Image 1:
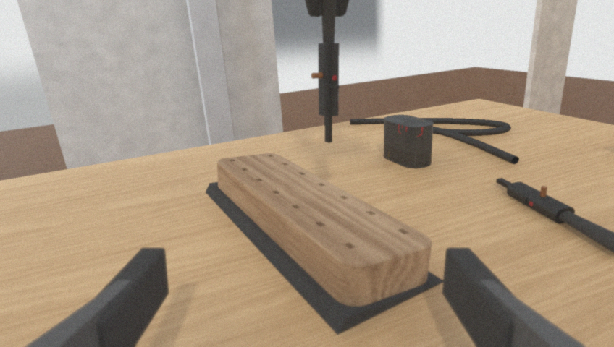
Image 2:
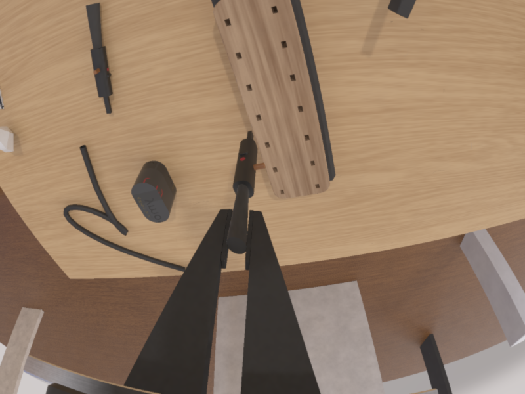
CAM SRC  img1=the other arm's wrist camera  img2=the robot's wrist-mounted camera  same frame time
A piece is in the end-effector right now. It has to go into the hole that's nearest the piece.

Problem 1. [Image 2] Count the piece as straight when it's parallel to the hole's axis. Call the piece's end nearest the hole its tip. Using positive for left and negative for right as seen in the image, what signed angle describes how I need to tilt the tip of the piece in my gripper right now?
-3°
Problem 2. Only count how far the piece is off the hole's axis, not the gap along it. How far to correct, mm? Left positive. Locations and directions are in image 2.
-2.7 mm
